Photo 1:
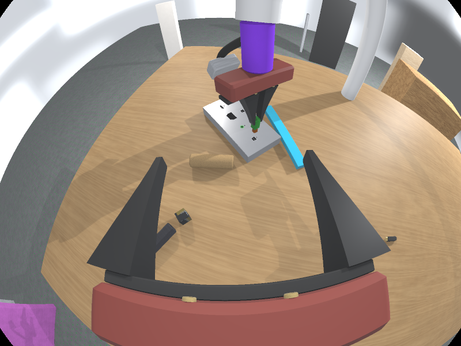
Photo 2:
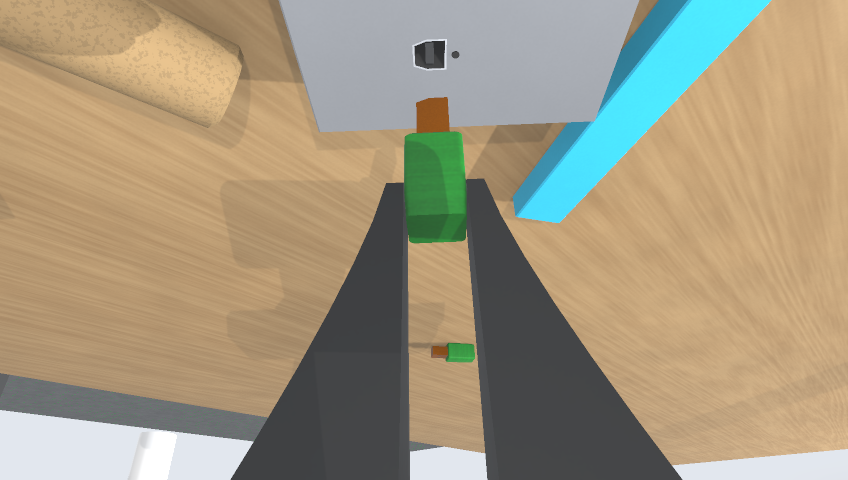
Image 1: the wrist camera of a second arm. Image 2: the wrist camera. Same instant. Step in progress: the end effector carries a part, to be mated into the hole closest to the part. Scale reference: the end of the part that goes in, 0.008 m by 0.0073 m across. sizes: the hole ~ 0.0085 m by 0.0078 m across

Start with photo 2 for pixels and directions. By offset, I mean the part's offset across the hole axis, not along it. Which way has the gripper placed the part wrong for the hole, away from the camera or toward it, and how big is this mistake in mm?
Toward the camera, 1.1 mm.
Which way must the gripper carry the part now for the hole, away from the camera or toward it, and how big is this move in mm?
Away from the camera, 1.1 mm.
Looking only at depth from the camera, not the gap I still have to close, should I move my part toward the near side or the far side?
Toward the far side.
